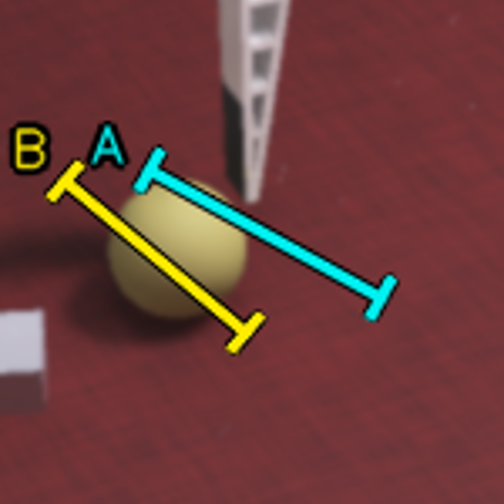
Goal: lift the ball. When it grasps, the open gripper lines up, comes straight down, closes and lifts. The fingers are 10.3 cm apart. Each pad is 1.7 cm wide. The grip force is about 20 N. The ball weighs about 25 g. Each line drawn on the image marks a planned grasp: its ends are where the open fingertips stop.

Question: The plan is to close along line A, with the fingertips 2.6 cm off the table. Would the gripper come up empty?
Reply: Yes
